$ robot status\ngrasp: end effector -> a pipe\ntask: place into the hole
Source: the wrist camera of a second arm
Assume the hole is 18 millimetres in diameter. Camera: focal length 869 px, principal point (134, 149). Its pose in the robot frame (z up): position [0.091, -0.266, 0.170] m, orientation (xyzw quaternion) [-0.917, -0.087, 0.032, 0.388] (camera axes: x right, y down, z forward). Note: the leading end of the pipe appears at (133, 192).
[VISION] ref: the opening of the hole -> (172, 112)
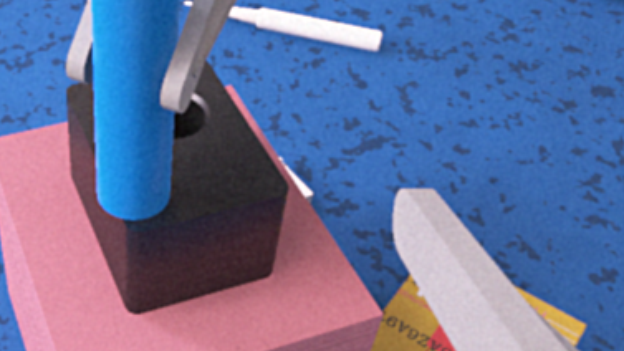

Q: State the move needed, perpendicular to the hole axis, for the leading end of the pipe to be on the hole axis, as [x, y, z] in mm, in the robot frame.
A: [4.9, 30.7, 0.0]
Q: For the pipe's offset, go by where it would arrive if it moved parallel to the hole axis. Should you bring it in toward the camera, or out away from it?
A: Out away from it
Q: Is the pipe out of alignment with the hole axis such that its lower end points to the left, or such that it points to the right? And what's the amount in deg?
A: 0°
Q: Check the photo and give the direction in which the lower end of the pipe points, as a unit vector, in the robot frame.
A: [0.00, 0.00, -1.00]
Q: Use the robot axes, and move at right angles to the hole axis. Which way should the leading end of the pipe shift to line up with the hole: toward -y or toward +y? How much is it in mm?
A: +y, 30.7 mm
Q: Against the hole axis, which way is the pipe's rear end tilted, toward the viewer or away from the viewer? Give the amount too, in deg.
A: 0°
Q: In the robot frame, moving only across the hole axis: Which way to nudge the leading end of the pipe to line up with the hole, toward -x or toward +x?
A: +x
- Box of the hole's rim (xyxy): [139, 91, 206, 135]
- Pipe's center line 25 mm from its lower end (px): (134, 116)
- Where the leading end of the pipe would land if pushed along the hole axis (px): (133, 192)
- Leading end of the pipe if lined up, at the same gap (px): (172, 112)
